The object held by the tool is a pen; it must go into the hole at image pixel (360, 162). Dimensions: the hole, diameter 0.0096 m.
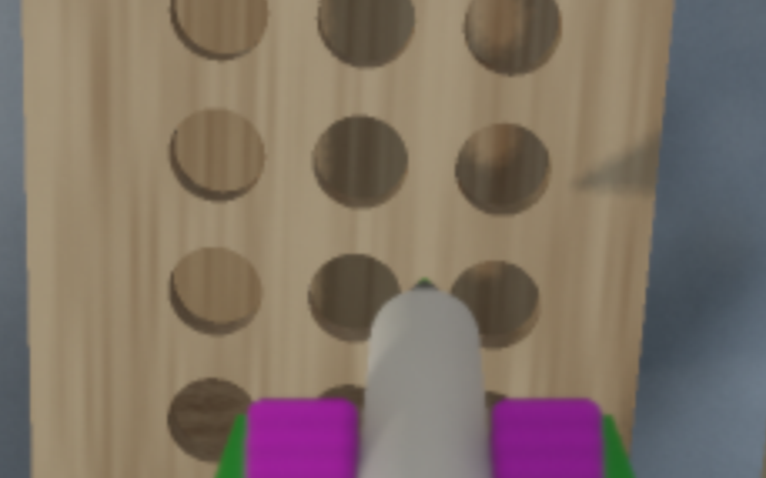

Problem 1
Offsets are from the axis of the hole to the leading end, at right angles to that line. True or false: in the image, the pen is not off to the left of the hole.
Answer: True
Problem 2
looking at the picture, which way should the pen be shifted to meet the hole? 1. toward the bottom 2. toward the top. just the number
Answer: 2
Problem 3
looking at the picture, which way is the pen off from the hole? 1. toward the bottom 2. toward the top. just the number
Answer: 1
